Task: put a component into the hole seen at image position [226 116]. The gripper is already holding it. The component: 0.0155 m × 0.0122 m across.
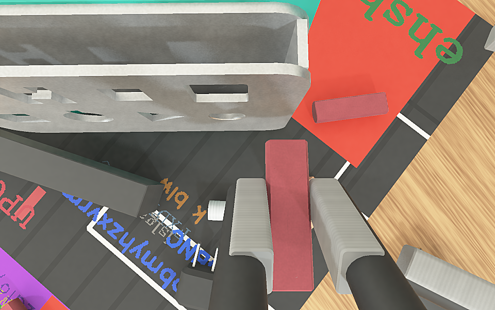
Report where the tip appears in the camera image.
x=286, y=142
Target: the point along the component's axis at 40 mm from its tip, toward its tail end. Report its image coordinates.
x=289, y=256
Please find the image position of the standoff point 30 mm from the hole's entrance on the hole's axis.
x=226, y=183
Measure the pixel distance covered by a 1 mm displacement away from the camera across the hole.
0.5
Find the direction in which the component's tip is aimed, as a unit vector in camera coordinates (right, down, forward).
[0.00, -0.97, 0.23]
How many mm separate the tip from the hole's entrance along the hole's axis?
15 mm
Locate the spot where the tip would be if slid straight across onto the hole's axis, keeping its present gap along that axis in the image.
x=226, y=149
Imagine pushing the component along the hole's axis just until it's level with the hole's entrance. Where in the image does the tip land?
x=285, y=102
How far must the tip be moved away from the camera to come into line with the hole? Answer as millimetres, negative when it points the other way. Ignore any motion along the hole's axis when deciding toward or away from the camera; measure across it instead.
22
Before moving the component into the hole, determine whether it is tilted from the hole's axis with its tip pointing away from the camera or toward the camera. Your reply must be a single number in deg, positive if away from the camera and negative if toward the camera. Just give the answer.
7
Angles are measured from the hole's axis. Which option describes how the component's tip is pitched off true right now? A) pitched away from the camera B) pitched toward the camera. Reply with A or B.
A
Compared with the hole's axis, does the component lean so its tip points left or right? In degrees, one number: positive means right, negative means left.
1
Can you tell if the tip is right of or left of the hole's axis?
right
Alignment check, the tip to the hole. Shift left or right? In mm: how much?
left, 24 mm
